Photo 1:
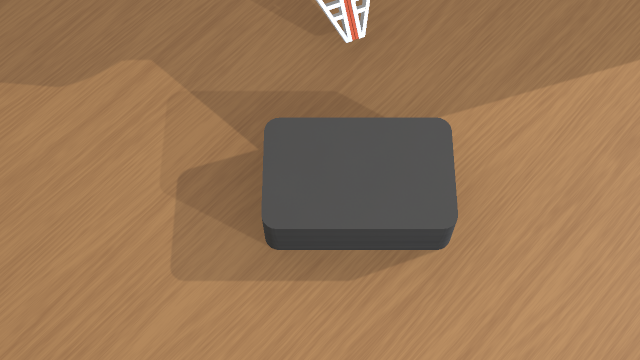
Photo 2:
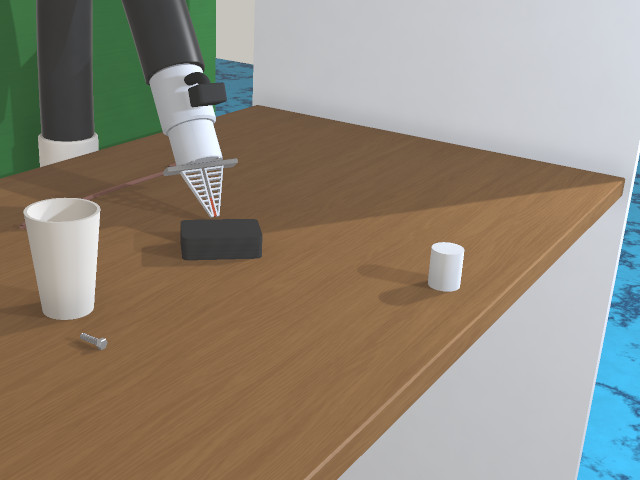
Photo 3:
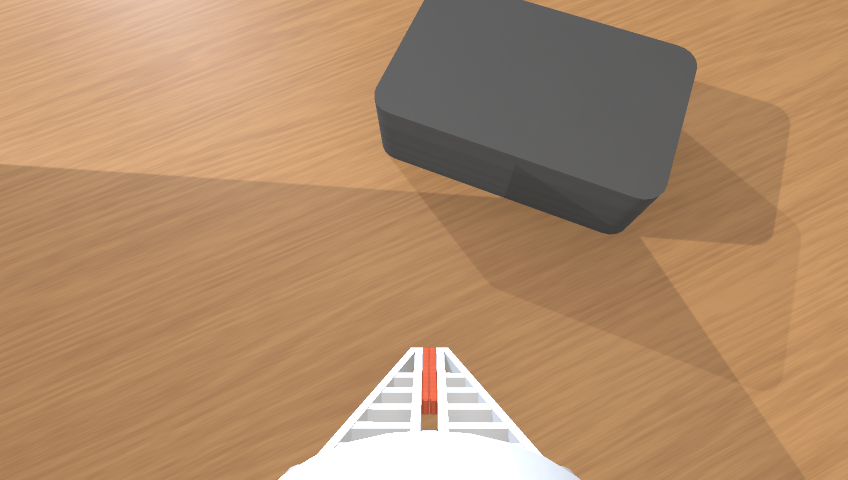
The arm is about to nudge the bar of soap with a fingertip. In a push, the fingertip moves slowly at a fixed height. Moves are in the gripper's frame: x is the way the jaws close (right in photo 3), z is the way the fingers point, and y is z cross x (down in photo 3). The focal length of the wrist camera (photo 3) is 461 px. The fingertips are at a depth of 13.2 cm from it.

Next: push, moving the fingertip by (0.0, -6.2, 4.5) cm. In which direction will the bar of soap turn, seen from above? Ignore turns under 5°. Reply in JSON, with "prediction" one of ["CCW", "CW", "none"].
{"prediction": "CW"}
